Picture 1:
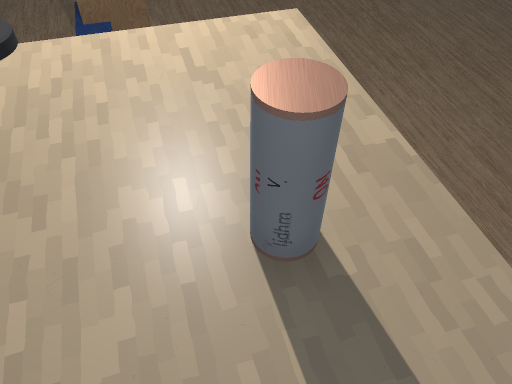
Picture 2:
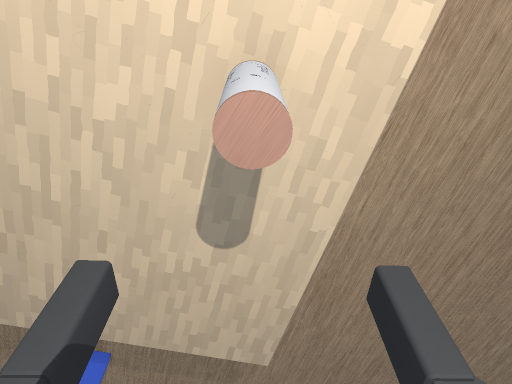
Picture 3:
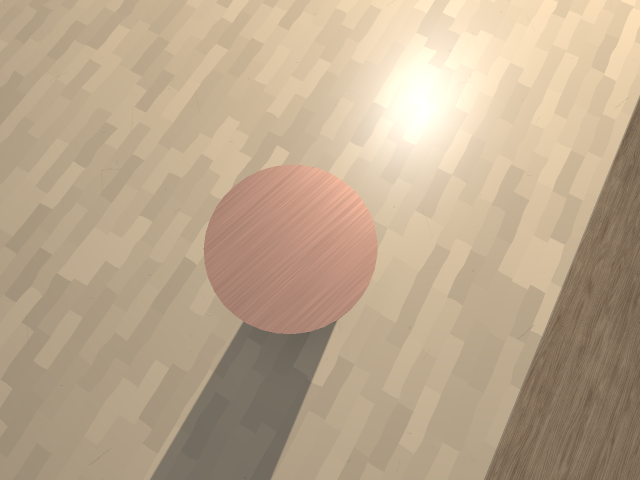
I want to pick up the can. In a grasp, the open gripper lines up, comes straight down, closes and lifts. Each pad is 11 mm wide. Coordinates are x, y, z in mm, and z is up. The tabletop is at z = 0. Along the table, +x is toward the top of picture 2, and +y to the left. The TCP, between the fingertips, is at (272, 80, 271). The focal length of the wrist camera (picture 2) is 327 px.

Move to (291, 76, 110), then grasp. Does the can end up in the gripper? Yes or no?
No

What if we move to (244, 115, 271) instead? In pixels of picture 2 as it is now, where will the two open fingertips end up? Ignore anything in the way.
(26, 343) and (250, 345)

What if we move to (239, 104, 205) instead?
(129, 232) and (273, 234)

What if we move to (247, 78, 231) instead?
(167, 253) and (336, 256)

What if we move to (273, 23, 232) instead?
(301, 201) and (486, 206)

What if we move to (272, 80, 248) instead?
(139, 231) and (349, 235)

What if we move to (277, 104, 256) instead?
(53, 231) and (284, 236)

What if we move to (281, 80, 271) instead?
(108, 253) and (375, 258)
